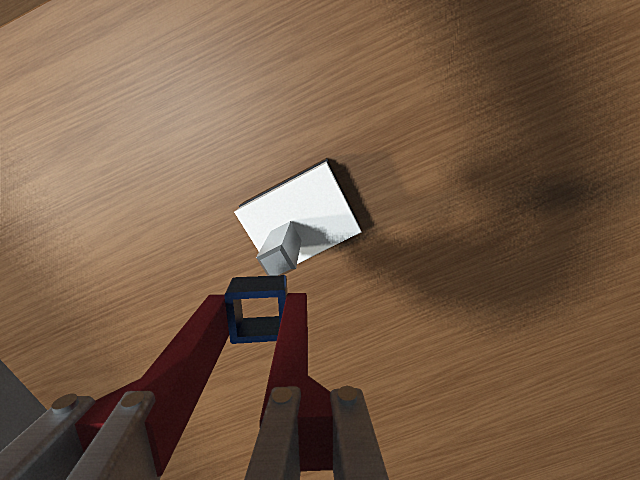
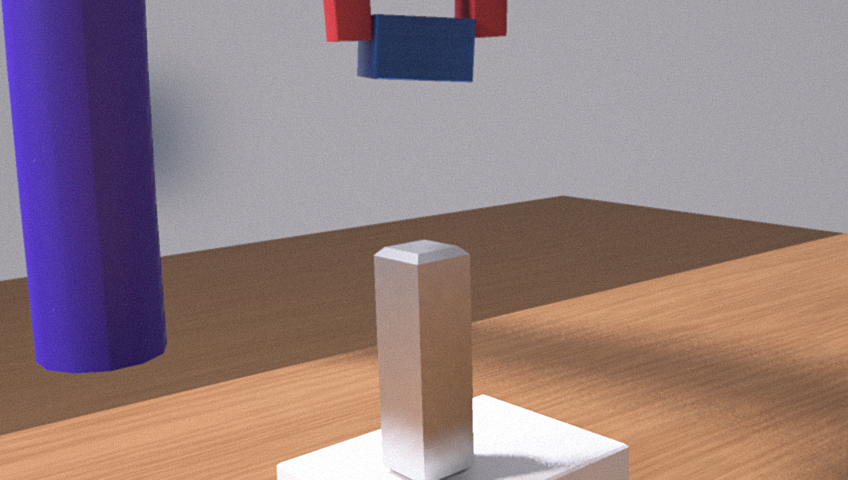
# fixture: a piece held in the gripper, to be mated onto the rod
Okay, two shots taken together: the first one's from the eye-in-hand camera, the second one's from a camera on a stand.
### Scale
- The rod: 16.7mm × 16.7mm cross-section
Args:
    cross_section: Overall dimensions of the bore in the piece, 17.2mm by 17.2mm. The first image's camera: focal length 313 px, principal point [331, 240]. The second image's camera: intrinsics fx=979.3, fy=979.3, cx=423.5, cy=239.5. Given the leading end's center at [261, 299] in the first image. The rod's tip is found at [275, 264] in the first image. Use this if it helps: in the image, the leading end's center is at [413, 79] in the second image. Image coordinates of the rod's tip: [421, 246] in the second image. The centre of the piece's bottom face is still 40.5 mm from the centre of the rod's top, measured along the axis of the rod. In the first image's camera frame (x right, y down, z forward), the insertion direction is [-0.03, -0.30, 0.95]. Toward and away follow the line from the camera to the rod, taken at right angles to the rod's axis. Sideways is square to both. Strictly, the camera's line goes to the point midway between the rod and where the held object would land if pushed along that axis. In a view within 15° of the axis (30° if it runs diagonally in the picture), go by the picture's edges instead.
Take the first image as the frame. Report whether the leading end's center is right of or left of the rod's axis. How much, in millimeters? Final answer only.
0.6 mm left
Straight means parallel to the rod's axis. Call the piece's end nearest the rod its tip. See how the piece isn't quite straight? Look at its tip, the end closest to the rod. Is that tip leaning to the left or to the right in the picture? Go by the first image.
Left
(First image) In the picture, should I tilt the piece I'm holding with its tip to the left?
No
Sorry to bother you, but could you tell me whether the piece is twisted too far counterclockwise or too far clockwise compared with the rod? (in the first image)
Clockwise
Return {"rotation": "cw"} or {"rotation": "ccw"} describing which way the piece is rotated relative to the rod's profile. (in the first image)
{"rotation": "cw"}
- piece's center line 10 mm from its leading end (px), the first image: [258, 311]
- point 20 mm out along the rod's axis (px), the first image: [270, 279]
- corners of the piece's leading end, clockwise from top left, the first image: [231, 277], [286, 274], [289, 321], [236, 324]
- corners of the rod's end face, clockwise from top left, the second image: [384, 247], [424, 239], [458, 246], [418, 254]
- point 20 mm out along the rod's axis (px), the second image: [418, 165]
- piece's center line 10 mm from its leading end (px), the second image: [414, 36]
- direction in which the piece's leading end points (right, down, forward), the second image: [-0.04, 0.98, 0.19]
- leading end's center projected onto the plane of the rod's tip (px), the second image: [418, 247]
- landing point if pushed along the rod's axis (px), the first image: [274, 265]
